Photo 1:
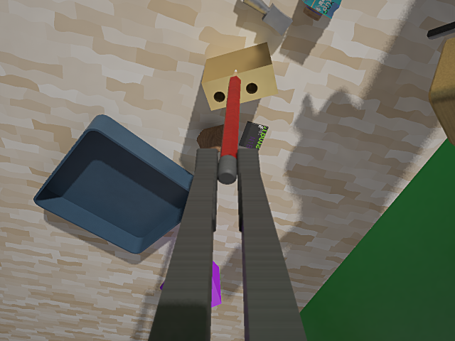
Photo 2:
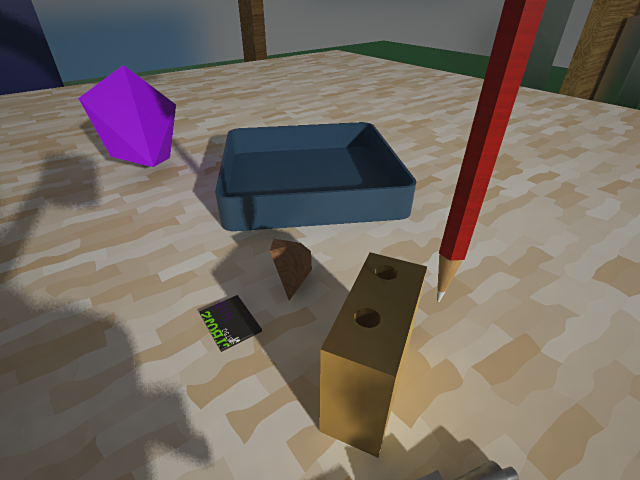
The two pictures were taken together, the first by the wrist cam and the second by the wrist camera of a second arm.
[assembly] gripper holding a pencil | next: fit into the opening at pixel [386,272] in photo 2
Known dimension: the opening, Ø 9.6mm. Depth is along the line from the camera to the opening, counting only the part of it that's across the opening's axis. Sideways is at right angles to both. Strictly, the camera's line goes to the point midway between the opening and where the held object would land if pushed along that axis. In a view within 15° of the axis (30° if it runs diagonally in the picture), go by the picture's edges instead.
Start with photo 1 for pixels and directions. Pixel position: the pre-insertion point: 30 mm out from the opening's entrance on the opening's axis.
(217, 114)
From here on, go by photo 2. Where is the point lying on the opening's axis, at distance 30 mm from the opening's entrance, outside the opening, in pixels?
(395, 211)
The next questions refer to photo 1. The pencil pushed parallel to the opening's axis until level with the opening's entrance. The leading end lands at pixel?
(235, 65)
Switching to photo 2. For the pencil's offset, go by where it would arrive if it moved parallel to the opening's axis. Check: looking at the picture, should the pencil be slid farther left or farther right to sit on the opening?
Farther left
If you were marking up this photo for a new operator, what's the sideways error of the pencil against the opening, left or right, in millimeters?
Right, 20.5 mm
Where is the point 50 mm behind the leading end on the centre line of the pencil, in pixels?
(477, 164)
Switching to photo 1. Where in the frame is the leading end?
(235, 70)
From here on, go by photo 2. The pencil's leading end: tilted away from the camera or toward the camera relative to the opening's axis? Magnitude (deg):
toward, 2°
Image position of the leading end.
(438, 301)
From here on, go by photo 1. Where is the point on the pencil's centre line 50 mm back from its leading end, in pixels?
(233, 100)
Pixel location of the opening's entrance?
(219, 96)
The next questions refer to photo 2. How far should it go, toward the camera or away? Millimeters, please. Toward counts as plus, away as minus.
-21.6 mm
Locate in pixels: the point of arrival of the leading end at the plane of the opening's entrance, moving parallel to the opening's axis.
(432, 321)
